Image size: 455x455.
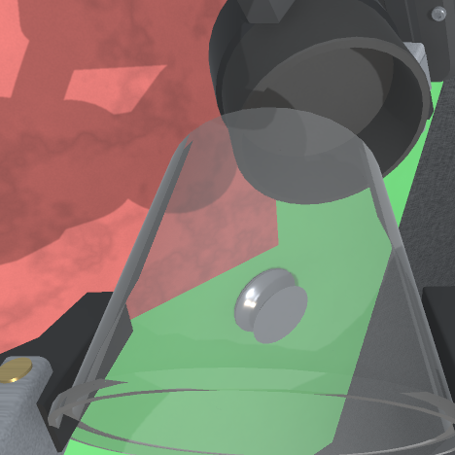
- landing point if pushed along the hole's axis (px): [258, 137]

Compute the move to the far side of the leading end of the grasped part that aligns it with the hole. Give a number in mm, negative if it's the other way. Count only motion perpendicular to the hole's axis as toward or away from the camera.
10
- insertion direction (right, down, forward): [-0.23, -0.77, 0.60]
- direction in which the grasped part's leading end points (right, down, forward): [0.02, -0.81, 0.58]

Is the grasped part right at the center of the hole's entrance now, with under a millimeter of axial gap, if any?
no
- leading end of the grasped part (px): [275, 192]
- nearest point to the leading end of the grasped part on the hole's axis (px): [357, 188]
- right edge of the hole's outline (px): [422, 101]

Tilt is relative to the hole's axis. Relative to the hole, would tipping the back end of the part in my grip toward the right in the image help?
Yes

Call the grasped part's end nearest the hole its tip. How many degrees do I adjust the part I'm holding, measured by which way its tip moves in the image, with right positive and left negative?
-14.5°
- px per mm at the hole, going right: 3.7
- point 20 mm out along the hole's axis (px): [357, 188]
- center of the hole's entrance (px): [333, 136]
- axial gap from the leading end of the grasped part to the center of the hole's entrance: 20 mm
